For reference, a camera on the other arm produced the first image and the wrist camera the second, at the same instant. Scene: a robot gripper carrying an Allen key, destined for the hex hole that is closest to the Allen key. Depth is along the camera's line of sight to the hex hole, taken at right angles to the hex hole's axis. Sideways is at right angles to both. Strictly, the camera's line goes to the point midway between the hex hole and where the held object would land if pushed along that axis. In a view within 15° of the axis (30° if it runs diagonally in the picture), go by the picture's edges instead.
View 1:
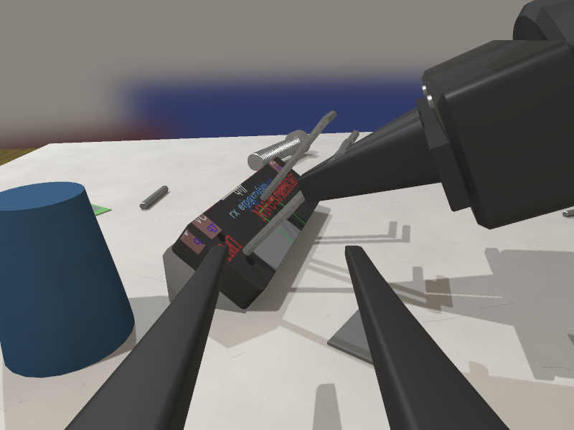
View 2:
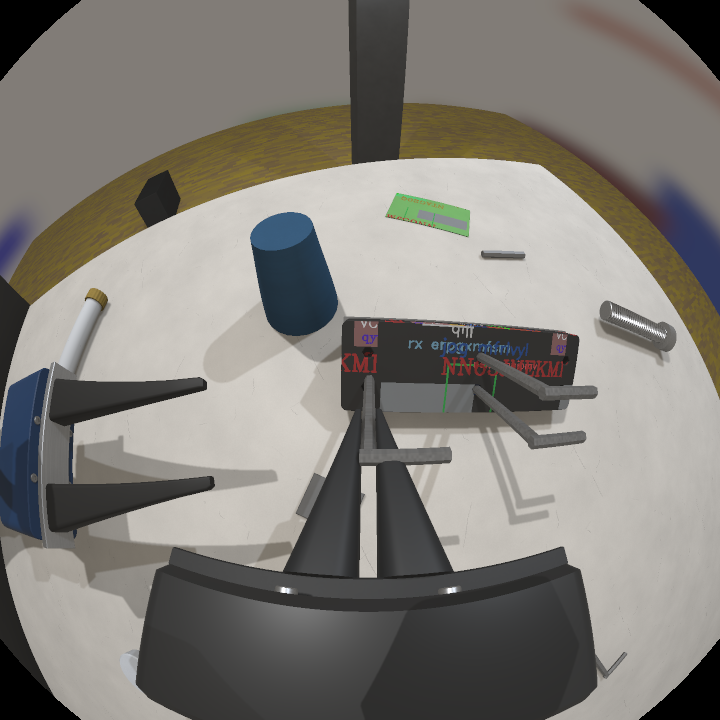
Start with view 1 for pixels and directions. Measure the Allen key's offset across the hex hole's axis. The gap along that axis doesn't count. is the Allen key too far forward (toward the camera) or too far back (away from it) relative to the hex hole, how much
too far back, 1.1 mm
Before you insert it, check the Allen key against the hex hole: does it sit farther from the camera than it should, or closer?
Farther
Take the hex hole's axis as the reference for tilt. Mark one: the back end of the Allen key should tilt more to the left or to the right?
left
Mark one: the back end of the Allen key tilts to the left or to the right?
right
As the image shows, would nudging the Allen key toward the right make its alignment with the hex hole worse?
No
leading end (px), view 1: (245, 252)
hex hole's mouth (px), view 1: (251, 260)
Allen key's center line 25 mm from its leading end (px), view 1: (274, 222)
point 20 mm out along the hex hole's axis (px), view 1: (272, 236)
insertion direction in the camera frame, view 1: [-0.58, 0.67, 0.46]
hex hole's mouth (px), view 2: (366, 387)
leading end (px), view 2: (369, 379)
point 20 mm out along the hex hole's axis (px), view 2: (366, 399)
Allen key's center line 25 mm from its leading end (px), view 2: (369, 397)
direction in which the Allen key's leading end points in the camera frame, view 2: [0.04, -0.27, 0.96]
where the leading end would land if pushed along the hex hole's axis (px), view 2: (369, 378)
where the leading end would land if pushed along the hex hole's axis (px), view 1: (244, 253)
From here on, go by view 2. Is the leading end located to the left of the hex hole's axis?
no
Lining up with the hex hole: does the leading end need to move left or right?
left
